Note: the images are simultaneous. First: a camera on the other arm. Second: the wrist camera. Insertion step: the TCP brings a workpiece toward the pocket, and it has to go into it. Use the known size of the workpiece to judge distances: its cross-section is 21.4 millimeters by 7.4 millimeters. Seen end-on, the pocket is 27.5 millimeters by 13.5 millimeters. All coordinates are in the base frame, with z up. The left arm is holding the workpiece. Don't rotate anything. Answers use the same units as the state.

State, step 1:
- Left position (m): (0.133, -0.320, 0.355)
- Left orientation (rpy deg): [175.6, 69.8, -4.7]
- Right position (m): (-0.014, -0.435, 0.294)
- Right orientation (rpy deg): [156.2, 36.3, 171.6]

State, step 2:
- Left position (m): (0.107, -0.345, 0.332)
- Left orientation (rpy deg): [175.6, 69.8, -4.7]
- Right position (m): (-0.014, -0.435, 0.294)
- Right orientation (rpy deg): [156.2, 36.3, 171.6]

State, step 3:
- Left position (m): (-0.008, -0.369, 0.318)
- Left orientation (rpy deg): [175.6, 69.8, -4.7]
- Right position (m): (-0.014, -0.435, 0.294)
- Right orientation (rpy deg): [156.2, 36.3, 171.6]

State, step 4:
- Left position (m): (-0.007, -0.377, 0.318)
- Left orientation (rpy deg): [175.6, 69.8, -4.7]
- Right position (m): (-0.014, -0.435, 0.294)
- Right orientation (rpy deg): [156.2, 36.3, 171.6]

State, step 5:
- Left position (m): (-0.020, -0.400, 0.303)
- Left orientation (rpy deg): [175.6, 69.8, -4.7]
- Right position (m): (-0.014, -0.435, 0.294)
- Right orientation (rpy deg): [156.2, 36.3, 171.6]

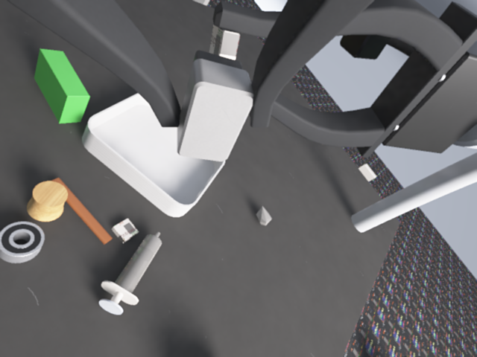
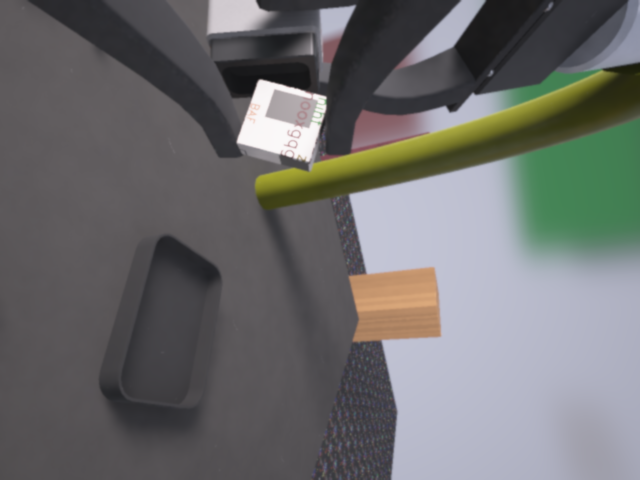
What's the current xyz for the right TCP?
(-0.014, -0.435, 0.294)
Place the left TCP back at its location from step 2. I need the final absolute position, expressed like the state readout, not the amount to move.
(0.107, -0.345, 0.332)
